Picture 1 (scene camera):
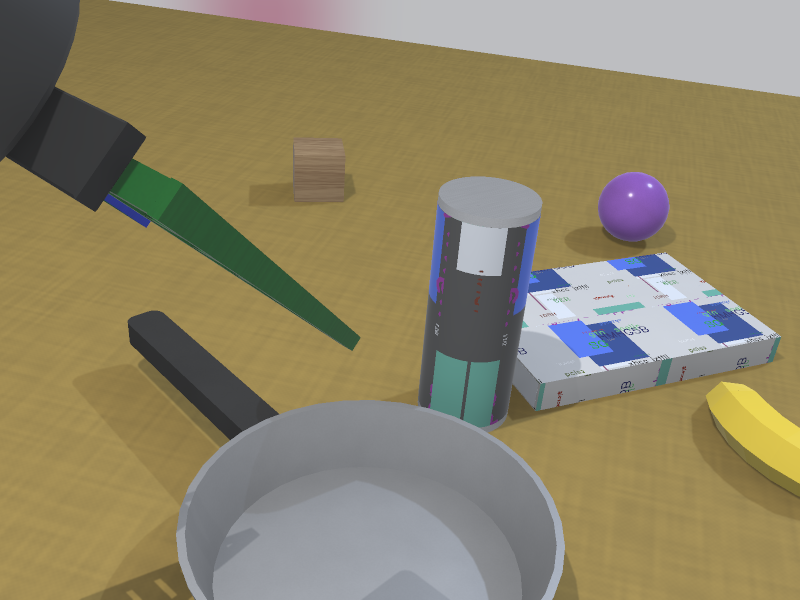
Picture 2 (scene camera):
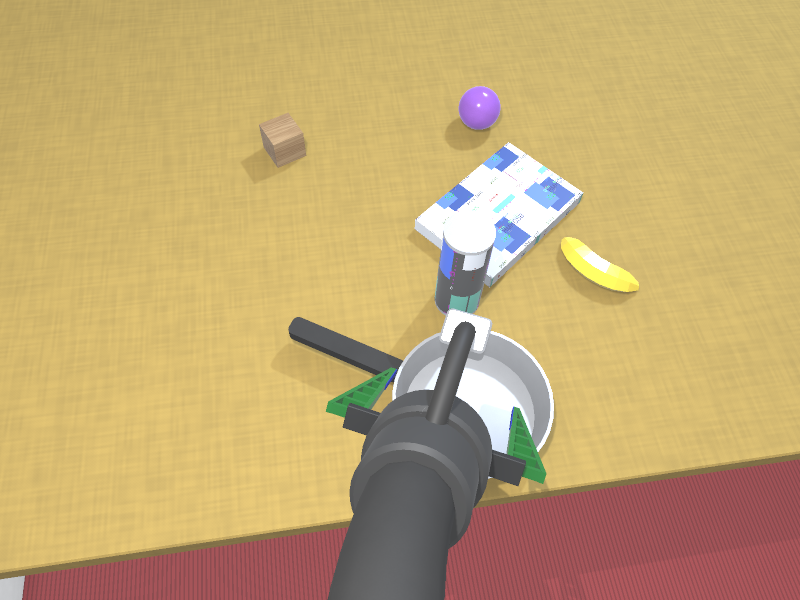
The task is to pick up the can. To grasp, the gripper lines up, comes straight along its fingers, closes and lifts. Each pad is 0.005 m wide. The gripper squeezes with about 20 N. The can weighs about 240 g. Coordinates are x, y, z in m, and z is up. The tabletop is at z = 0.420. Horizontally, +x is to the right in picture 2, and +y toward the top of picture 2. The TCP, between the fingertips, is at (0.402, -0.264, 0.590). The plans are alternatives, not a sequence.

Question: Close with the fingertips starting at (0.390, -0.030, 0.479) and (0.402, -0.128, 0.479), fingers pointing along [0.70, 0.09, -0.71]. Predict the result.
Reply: The fingers miss it, and close on air.

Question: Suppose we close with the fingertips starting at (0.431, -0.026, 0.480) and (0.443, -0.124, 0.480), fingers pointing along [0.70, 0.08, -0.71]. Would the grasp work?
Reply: Yes

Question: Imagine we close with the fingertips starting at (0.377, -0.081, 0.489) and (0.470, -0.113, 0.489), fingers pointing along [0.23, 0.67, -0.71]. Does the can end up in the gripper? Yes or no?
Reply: No

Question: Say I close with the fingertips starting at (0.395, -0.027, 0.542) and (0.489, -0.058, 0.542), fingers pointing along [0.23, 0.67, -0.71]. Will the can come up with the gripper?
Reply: No

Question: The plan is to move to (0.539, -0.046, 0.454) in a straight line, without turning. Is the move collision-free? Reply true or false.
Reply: false

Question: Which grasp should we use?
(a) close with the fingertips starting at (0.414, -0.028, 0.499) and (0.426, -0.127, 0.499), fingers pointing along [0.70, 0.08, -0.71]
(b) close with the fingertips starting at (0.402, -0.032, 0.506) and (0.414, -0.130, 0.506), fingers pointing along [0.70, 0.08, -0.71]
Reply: (a)
